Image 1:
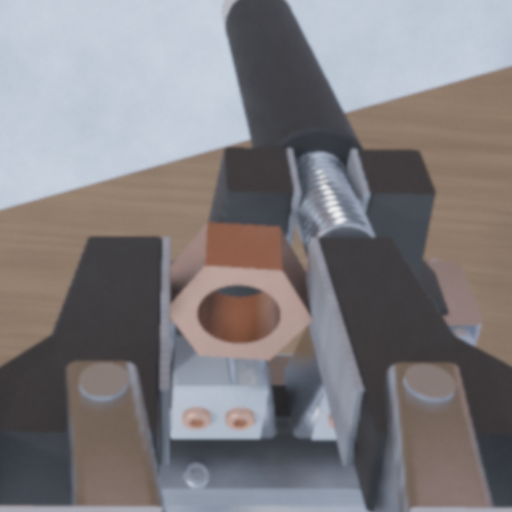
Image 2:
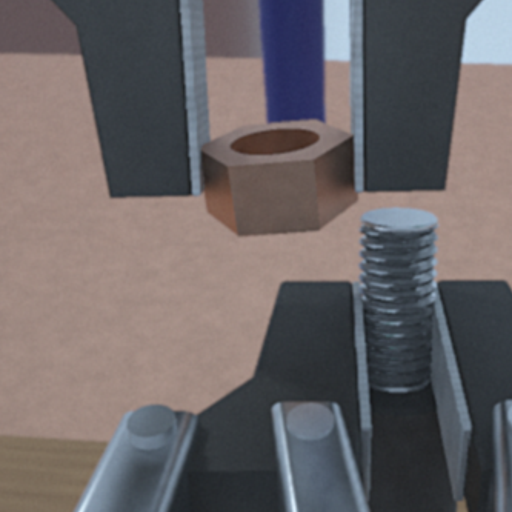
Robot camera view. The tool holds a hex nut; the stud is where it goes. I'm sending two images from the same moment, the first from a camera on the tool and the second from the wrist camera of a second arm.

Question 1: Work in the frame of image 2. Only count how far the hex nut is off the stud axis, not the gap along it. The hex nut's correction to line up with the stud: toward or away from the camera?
Away
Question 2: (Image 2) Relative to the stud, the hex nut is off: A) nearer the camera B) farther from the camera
A
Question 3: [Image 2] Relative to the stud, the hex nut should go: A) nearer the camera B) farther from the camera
B
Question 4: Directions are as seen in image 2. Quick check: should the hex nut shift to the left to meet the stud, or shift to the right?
It should shift to the right.
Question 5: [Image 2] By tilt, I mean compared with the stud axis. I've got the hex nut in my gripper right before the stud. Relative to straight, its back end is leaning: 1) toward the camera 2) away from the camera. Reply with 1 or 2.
1
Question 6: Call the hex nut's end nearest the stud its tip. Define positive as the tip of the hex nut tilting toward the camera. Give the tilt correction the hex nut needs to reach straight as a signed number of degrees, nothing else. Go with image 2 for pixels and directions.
8
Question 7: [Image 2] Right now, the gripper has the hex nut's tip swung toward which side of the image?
Right
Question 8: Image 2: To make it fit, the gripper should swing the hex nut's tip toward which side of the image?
Left
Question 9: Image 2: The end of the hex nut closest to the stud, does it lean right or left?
It leans right.
